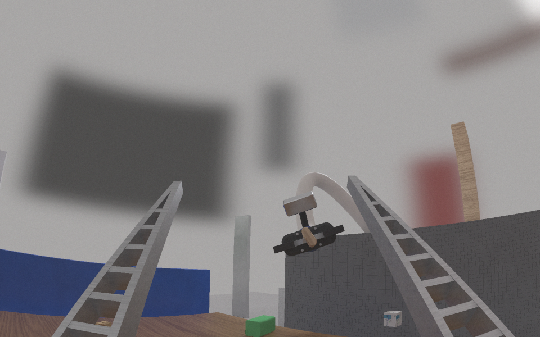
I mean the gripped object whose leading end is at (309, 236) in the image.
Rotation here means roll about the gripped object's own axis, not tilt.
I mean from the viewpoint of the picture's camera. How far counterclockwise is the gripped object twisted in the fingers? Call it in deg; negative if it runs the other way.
+16.6
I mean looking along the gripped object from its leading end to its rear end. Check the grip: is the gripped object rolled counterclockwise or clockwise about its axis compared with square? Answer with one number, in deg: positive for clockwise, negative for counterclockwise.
-16.6
